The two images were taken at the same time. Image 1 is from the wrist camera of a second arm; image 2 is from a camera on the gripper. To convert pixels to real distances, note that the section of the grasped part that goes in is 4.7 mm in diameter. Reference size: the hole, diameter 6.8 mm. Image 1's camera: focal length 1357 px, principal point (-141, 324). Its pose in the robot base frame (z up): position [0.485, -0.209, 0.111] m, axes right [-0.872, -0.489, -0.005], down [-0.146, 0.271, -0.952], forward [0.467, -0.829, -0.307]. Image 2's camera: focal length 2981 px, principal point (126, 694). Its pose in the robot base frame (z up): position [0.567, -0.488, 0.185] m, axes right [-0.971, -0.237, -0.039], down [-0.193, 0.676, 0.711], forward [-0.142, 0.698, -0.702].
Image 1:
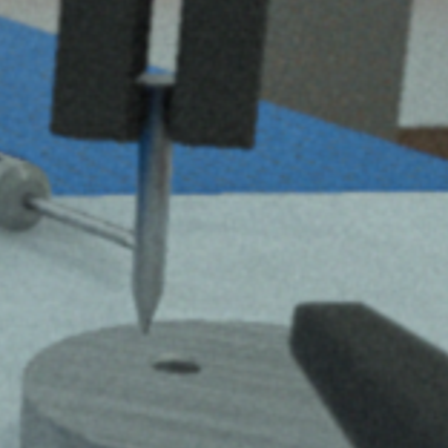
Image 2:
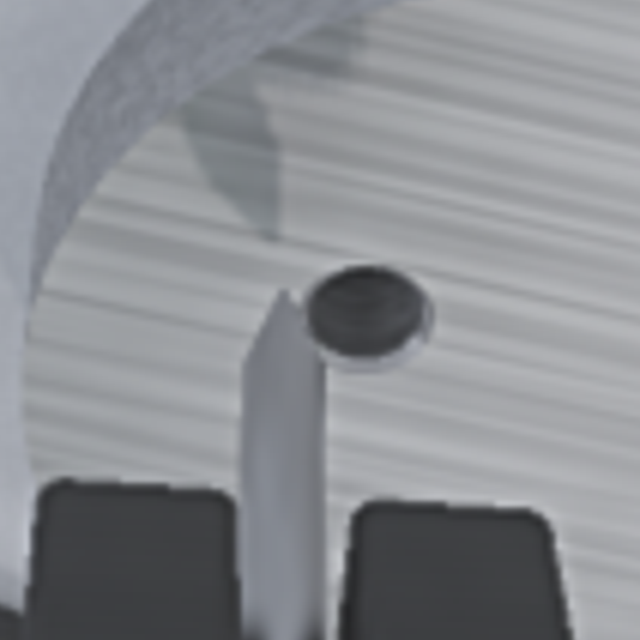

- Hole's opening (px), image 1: (176, 364)
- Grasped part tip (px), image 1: (144, 335)
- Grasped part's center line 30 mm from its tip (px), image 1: (157, 124)
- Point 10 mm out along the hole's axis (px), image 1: (181, 295)
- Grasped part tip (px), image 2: (283, 293)
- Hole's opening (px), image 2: (364, 320)
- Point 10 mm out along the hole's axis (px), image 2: (367, 432)
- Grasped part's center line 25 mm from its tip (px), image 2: (282, 597)
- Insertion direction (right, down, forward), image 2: [0.04, -0.71, 0.70]
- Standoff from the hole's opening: 2.5 mm
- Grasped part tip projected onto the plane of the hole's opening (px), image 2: (283, 265)
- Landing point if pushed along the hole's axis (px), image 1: (143, 352)
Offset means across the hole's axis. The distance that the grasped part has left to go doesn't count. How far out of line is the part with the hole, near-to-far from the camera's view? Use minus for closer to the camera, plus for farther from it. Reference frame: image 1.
+4.0 mm
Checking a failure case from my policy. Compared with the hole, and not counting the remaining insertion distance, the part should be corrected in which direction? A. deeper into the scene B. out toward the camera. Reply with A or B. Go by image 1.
B
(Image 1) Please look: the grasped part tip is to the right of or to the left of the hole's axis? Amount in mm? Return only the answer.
Left, 4.6 mm
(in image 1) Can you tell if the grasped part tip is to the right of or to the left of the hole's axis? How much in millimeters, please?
Left, 4.6 mm
